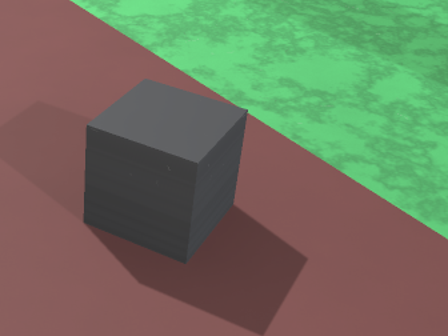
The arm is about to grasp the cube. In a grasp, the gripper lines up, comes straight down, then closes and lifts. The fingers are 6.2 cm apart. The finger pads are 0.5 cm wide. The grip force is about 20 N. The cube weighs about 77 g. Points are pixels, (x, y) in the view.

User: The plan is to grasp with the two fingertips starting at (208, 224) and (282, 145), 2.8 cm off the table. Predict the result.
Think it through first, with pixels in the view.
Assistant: Way in: clear.
Between the pads: nothing. They close 0.8 cm to the side of it.
Answer: The fingers miss it, and close on air.
